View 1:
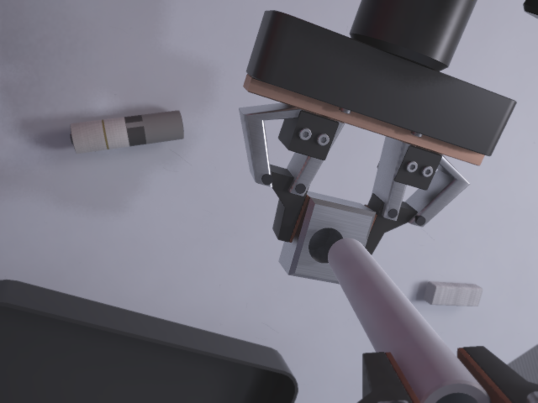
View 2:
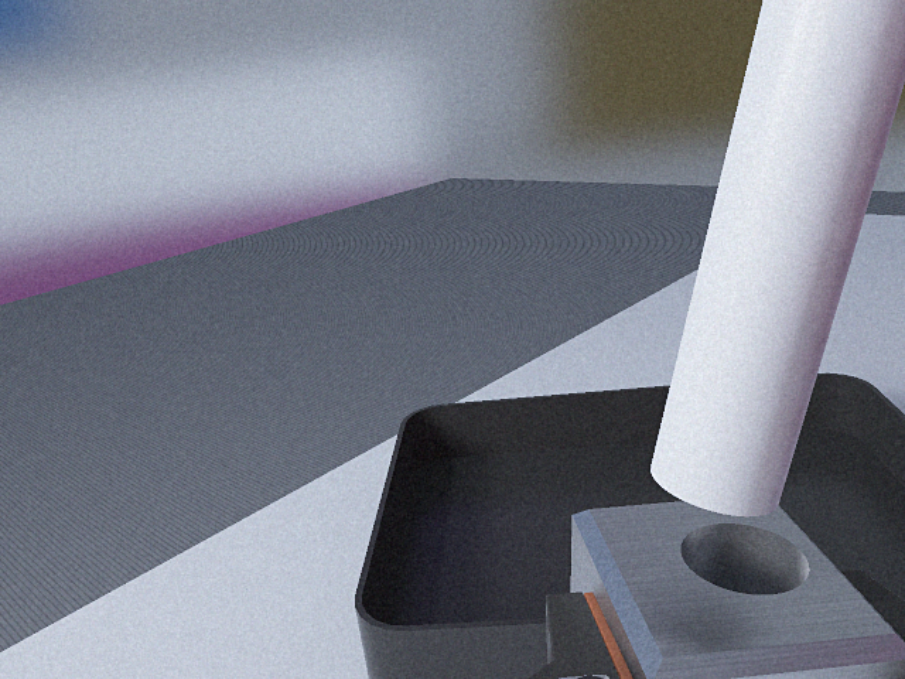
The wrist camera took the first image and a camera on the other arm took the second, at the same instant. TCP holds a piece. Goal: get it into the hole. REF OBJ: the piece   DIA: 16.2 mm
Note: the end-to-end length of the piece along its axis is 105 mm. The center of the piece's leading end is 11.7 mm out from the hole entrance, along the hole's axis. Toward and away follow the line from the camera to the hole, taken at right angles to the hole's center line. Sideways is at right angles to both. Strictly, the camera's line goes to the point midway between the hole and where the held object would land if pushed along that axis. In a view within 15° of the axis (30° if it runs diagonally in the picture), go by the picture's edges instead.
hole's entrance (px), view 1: (326, 245)
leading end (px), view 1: (347, 256)
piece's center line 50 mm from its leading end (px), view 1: (380, 306)
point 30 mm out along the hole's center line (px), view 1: (353, 270)
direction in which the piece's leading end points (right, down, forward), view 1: [-0.05, -0.20, 0.98]
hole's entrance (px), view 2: (743, 556)
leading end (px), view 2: (713, 483)
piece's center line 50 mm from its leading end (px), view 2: (820, 84)
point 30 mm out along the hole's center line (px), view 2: (764, 349)
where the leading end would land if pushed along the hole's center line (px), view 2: (707, 560)
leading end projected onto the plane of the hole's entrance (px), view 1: (336, 247)
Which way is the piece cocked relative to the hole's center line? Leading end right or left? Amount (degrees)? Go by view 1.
right, 10.0°
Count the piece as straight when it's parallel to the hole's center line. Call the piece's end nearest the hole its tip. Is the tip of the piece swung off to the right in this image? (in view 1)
Yes.
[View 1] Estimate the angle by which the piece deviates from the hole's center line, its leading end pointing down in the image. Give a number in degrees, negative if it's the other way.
2.0
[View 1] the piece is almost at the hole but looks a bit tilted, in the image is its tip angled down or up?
its tip is angled down.
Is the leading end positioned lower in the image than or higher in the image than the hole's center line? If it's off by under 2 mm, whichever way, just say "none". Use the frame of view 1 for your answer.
none
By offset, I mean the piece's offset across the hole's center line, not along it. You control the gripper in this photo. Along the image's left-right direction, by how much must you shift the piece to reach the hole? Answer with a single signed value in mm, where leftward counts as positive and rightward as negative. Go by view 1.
+5.0 mm
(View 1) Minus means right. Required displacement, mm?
5.0 mm
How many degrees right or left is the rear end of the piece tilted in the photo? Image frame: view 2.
8.8° right.
